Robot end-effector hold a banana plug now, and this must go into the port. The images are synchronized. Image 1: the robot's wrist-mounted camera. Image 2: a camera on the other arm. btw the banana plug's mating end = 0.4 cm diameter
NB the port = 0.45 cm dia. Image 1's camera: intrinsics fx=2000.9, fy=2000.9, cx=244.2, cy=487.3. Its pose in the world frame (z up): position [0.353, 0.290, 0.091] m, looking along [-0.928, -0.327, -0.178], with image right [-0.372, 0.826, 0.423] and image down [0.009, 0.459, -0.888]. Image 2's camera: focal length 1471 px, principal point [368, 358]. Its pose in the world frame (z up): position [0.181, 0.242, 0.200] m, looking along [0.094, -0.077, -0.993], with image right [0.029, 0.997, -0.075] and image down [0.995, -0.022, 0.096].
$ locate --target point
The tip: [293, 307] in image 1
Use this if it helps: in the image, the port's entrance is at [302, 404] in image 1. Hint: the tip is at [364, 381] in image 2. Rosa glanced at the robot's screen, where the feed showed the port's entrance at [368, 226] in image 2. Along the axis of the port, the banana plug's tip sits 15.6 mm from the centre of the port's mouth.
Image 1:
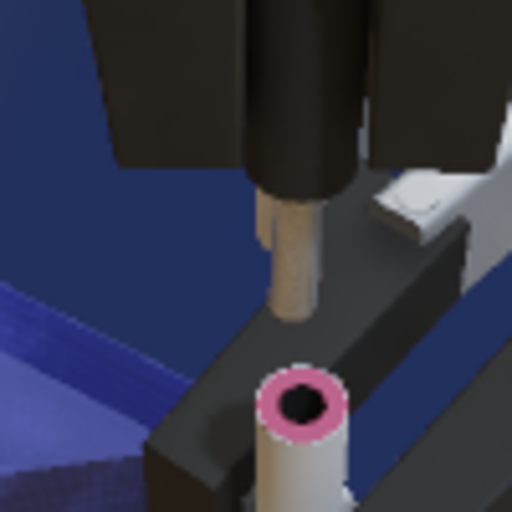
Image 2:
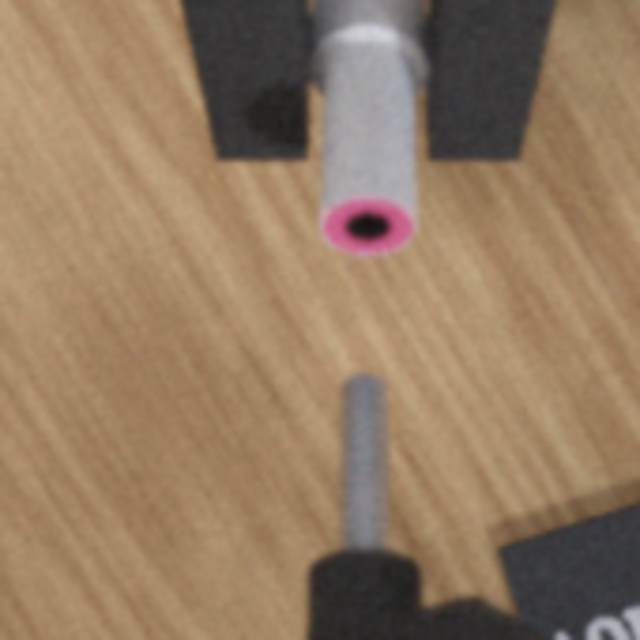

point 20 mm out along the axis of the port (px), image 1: [306, 266]
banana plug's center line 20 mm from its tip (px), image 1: [301, 141]
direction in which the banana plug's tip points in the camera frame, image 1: [-0.01, 0.55, 0.83]
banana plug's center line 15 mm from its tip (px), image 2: [364, 539]
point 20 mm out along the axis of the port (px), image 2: [368, 418]
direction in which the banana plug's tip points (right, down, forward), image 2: [0.00, -0.82, 0.57]
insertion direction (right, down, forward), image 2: [0.00, -0.84, 0.55]
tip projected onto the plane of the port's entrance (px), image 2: [364, 235]
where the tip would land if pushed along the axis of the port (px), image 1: [290, 412]
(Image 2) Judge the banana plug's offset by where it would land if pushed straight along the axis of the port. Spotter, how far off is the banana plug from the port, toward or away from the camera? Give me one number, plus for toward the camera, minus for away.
-1.3 mm
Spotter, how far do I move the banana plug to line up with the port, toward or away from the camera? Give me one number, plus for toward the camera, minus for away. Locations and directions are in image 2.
+1.3 mm
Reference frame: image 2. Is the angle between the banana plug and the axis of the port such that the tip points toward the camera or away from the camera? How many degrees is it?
away, 2°
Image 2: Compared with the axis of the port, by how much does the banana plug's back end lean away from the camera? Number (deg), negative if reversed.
-2
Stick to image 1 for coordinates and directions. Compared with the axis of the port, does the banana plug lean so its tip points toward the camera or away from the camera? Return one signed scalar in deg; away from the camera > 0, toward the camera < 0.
-1
